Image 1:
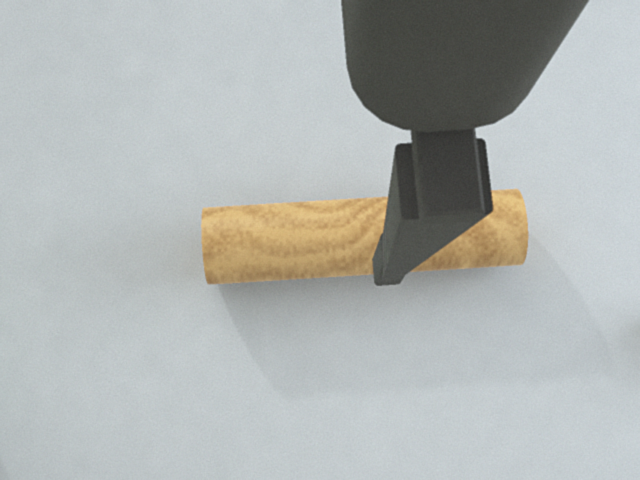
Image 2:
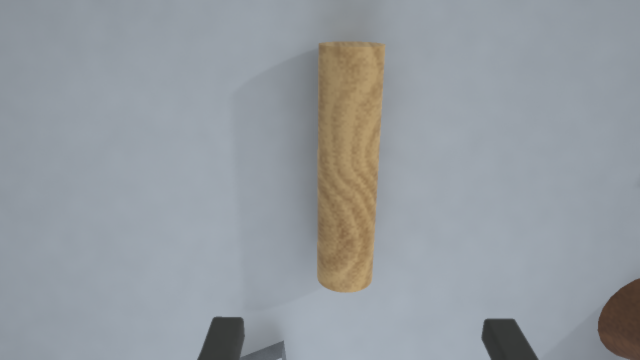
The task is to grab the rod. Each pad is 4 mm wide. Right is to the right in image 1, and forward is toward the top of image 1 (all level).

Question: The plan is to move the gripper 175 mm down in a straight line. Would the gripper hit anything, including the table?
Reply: Yes.
